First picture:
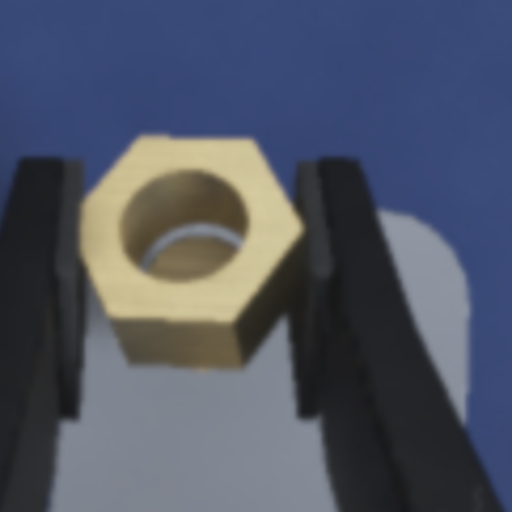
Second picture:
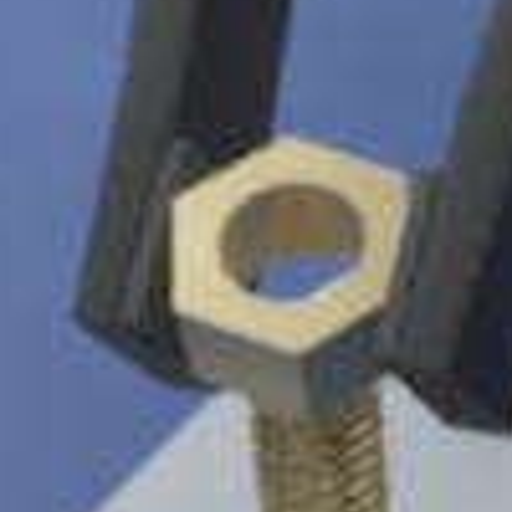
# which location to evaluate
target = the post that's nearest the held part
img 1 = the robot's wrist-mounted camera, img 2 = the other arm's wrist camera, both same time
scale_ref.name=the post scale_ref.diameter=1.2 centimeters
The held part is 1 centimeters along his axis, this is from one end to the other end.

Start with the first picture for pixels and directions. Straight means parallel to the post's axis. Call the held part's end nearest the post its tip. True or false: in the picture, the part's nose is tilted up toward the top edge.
False

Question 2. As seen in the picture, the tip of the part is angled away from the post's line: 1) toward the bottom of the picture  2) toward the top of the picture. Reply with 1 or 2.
1

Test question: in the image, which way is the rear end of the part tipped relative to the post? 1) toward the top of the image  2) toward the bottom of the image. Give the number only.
1

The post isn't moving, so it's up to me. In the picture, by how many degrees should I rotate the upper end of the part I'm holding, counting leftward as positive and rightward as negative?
-7°

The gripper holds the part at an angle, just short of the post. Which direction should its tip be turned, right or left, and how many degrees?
Left, 7 degrees

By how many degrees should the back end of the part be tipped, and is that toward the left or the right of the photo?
7°, toward the right.
